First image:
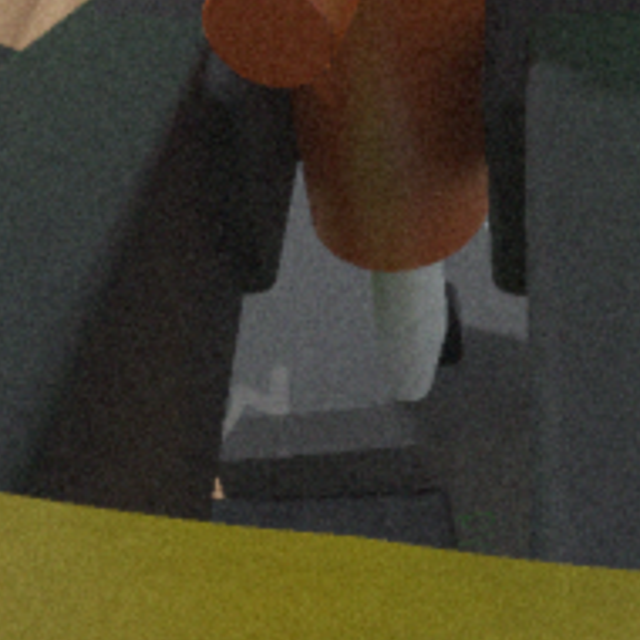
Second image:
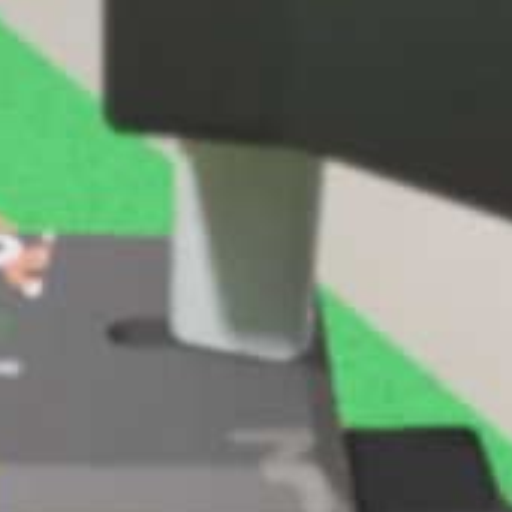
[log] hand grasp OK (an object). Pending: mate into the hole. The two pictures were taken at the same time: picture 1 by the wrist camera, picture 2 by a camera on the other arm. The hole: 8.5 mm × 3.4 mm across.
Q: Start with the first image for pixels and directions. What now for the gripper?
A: Swing the object's rear end 3 degrees away from the camera, pivoting on its leading end. Turn it 18 degrees counterclockwise, as seen from its rear end. Shift the object 2 mm right and 3 mm away from the camera. Then push it straight in.

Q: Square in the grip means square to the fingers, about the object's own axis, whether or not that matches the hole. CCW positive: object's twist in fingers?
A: -9°

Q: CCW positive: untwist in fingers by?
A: +9°

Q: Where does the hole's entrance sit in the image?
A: [436, 321]

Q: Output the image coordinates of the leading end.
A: [416, 356]

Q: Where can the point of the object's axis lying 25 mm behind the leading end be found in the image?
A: [387, 55]

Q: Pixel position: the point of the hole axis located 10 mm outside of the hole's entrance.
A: [427, 212]

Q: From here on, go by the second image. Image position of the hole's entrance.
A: [179, 332]

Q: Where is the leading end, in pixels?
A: [239, 339]

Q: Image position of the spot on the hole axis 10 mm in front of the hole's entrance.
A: [177, 173]

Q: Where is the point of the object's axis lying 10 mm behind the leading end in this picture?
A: [249, 176]

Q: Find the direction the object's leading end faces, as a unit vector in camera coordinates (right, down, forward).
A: [-0.05, 0.91, 0.41]

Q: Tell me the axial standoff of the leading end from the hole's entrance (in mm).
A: 1 mm

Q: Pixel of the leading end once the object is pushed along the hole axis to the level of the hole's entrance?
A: [239, 347]

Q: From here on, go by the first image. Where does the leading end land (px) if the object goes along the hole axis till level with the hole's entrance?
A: [416, 361]
